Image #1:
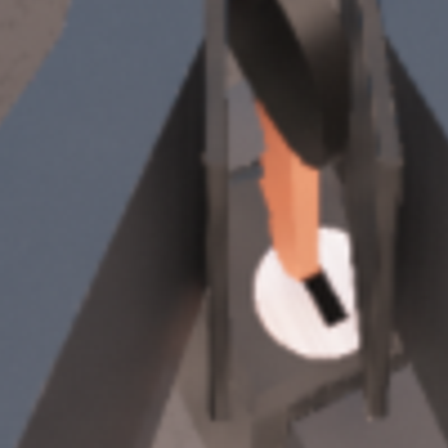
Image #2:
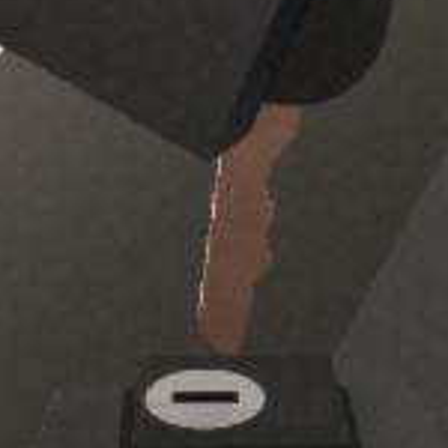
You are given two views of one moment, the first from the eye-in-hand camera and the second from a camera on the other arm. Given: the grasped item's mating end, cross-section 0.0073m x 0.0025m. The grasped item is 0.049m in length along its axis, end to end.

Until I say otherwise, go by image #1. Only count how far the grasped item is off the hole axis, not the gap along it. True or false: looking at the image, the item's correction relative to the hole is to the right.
True
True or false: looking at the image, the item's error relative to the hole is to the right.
False
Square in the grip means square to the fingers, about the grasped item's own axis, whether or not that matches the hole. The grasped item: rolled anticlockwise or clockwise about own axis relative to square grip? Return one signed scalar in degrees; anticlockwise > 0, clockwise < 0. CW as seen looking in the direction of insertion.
26
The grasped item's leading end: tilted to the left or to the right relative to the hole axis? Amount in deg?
4 degrees right
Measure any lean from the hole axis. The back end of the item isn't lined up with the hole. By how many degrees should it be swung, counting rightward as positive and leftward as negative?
+4°
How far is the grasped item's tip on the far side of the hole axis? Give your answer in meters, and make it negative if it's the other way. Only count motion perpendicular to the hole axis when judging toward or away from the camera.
0.0009
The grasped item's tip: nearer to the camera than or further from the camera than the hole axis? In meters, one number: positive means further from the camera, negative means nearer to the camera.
0.0009
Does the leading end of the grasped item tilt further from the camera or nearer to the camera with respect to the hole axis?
Nearer
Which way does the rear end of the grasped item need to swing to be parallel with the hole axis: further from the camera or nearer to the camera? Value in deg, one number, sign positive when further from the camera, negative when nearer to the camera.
-6
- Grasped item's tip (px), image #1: [291, 260]
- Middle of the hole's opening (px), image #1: [321, 291]
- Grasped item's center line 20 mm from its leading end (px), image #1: [285, 153]
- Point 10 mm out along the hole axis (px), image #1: [326, 254]
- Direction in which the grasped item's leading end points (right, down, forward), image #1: [0.06, 0.66, 0.75]
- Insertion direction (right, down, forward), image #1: [0.00, 0.57, 0.82]
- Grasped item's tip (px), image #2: [227, 348]
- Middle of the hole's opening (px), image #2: [204, 397]
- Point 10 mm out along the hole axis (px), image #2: [204, 317]
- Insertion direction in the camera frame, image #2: [0.00, 0.89, 0.46]
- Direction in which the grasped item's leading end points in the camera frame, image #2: [-0.13, 0.88, 0.46]
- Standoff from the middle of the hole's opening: 0.0051 m
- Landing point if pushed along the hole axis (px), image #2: [226, 388]
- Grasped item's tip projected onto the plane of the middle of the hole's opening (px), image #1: [290, 279]
